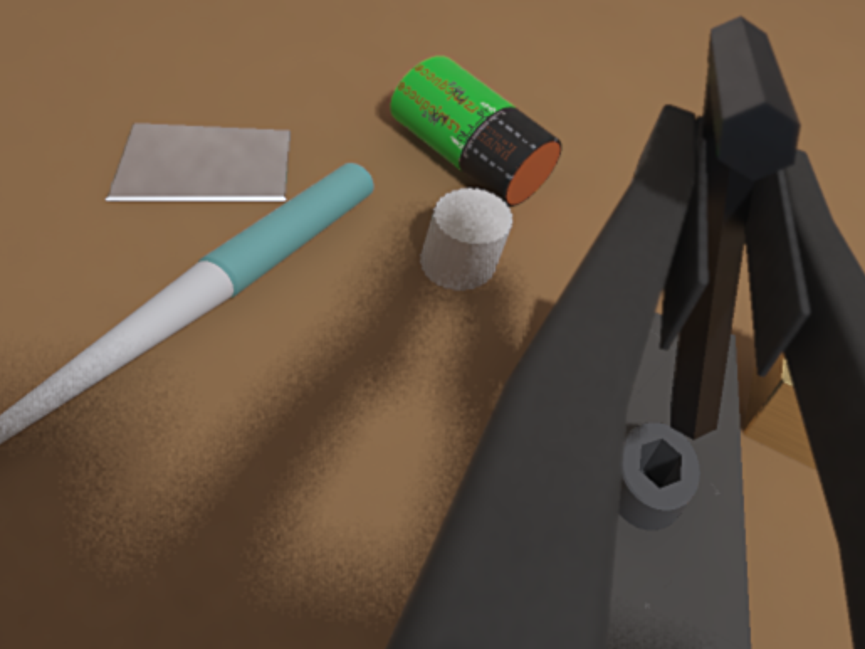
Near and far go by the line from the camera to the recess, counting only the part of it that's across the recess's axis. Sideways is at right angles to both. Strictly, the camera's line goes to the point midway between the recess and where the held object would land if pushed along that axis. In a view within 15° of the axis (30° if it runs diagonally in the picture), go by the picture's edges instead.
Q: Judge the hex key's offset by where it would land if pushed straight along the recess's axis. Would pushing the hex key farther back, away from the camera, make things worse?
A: No
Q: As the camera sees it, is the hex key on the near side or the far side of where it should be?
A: the near side
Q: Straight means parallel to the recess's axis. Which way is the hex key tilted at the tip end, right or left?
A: Right
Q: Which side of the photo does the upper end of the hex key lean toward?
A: The left.
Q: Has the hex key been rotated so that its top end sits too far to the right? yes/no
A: no
